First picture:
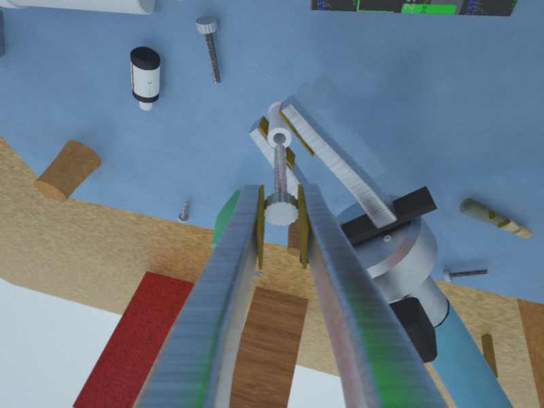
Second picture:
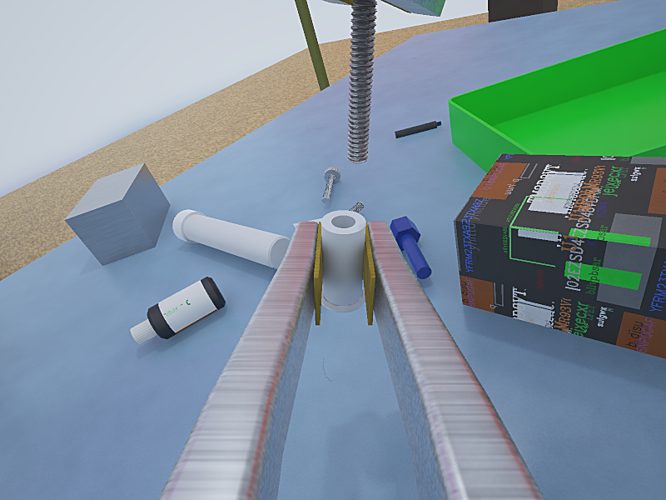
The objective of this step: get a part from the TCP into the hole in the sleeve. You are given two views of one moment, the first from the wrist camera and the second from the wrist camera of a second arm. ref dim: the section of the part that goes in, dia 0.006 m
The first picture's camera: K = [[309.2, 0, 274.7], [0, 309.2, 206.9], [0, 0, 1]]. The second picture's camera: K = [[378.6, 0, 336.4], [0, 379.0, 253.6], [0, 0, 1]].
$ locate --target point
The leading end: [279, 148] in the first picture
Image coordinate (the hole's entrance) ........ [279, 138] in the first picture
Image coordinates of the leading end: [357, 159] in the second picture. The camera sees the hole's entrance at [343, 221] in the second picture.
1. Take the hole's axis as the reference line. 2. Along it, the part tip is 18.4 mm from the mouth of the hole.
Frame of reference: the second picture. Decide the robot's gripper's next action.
Tilt the part's tail end 4° to the far side, pivoting on its leading end. Shift the part 3.6 mm left and 3.9 mm to the near side. Then guide it straight in.
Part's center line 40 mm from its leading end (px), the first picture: [281, 204]
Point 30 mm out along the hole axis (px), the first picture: [277, 170]
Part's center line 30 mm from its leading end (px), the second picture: [362, 39]
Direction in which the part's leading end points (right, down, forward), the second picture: [-0.01, 0.76, 0.65]
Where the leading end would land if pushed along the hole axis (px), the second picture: [355, 215]
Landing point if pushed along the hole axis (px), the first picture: [280, 130]
